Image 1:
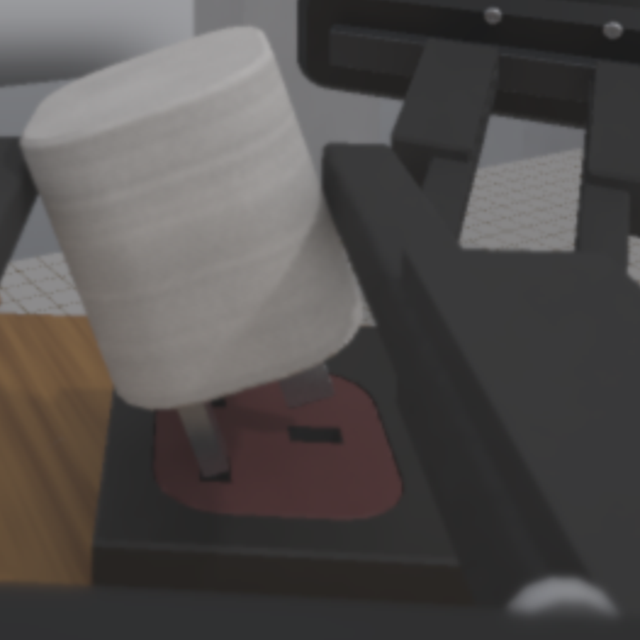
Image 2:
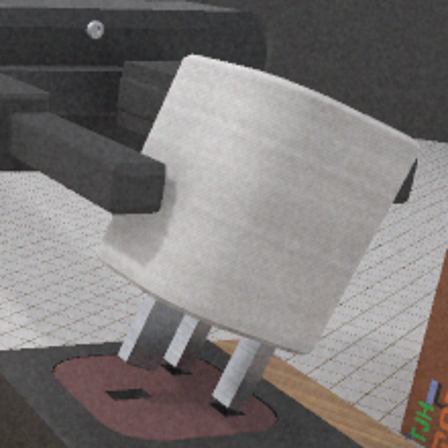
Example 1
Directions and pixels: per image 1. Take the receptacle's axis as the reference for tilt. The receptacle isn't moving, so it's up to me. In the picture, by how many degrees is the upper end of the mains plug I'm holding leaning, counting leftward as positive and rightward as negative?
20°
